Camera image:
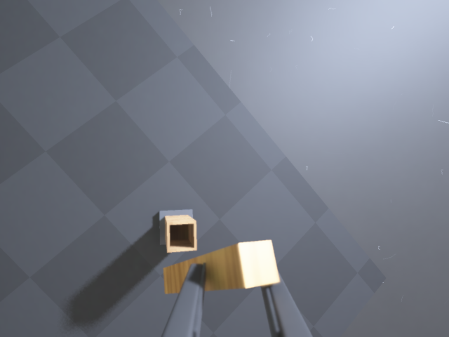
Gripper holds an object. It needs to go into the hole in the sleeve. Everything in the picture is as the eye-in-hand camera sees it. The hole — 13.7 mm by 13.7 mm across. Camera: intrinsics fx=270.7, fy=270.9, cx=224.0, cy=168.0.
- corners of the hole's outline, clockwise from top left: [169, 224], [193, 223], [194, 247], [169, 249]
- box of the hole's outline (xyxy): [169, 223, 194, 249]
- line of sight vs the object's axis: 19 degrees
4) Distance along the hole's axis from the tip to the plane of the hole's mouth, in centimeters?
Hard to tell when looking along the axis: roughly 0.7 to 2.4 cm. A side view would settle it.
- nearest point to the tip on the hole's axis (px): [184, 240]
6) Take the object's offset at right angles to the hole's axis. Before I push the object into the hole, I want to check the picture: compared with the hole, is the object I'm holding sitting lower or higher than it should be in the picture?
lower
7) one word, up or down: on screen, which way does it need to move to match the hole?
up
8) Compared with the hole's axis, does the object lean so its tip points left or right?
left
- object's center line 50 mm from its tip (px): [220, 270]
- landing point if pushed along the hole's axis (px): [174, 272]
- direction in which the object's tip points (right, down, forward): [-0.47, 0.39, 0.79]
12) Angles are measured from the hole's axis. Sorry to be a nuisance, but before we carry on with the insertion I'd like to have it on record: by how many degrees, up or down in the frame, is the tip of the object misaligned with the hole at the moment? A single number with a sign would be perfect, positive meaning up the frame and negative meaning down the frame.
-18°
